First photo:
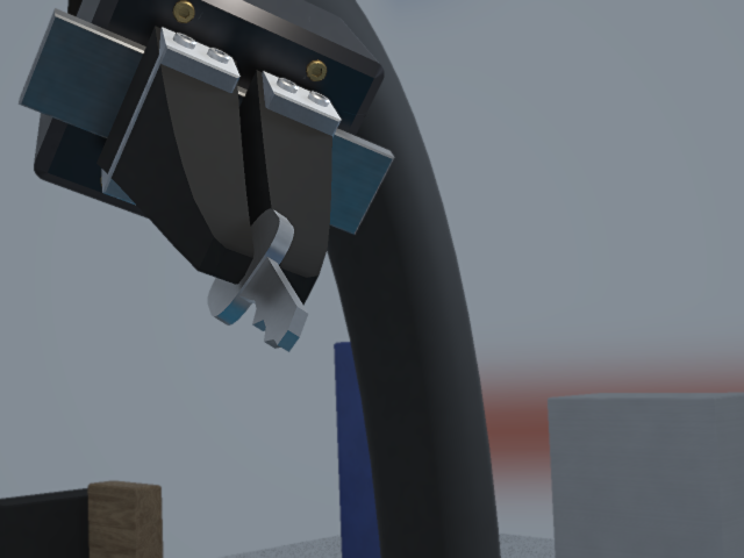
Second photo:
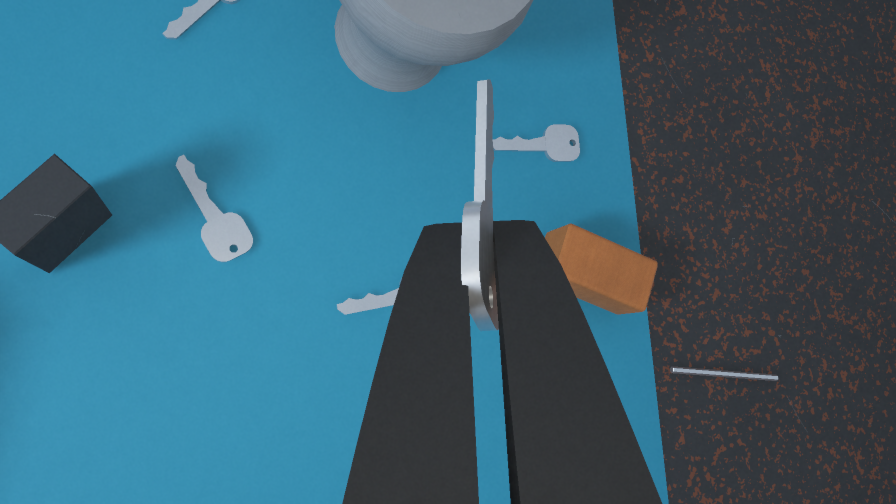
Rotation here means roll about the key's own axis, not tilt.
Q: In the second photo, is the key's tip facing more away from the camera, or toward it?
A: away
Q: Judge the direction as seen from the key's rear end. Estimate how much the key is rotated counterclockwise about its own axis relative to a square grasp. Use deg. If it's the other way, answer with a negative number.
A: 12
